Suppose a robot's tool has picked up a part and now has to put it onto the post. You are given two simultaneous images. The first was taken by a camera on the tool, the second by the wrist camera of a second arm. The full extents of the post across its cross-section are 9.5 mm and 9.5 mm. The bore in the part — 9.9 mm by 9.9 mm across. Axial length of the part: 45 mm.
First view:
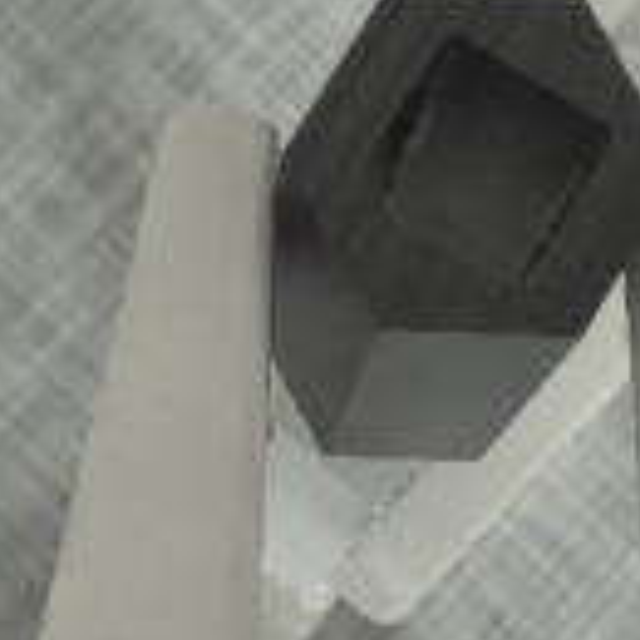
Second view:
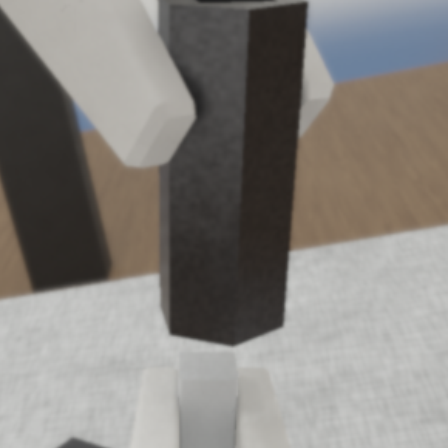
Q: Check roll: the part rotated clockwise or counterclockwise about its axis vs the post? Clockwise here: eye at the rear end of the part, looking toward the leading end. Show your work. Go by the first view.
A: Across its leading end, its midline runs from [290, 255] to [517, 396]
Matched to the post, that would run from [301, 239] to [506, 412]
So it's rolled about 9° counterclockwise
Final answer: Counterclockwise

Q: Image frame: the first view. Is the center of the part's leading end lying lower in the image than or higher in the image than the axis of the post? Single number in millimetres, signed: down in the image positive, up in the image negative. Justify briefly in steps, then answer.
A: Leading end at [403, 325], post at [368, 413]
Gap along the axis ≈ 10.7 mm
Pushed straight on, it lands at [389, 354]
Its miss has a component of 59.6 px up in the image
Scale that way ≈ 14.45 px/mm
Offset = 59.6 / 14.45 = 4.1 mm
Final answer: -4.1

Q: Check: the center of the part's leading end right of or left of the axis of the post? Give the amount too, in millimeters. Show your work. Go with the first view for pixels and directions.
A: Leading end at [403, 325], post at [368, 413]
Gap along the axis ≈ 10.7 mm
Pushed straight on, it lands at [389, 354]
Its miss has a component of 21.1 px right
Scale that way ≈ 14.45 px/mm
Offset = 21.1 / 14.45 = 1.5 mm
Final answer: Right, 1.5 mm
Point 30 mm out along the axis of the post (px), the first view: [408, 335]
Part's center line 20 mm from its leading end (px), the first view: [433, 263]
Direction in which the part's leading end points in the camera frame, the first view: [-0.06, 0.23, 0.97]
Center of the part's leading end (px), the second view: [220, 317]
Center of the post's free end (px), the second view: [207, 365]
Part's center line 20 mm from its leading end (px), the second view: [224, 191]
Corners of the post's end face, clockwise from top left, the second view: [178, 351], [235, 351], [238, 379], [179, 379]
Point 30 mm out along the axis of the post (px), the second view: [212, 186]
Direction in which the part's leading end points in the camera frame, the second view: [0.00, 0.85, 0.53]
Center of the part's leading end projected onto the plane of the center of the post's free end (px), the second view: [218, 377]
